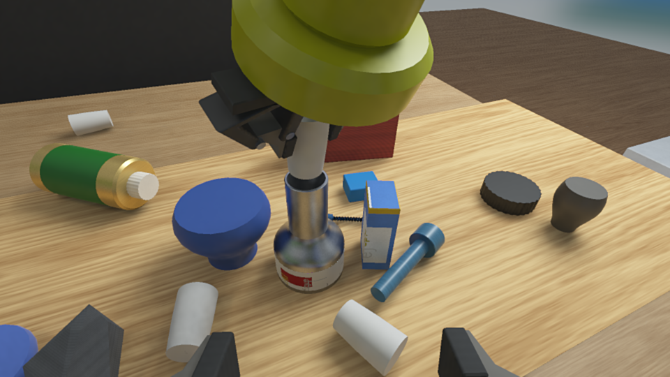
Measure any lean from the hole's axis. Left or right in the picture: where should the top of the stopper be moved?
Left
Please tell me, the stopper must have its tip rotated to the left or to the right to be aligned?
To the right.
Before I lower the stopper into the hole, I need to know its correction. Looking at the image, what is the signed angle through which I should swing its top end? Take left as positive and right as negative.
3°
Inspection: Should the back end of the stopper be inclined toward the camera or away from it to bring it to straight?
The back end should be inclined 5° away from the camera.
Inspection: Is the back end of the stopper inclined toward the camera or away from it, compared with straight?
The back end is inclined 5° toward the camera.
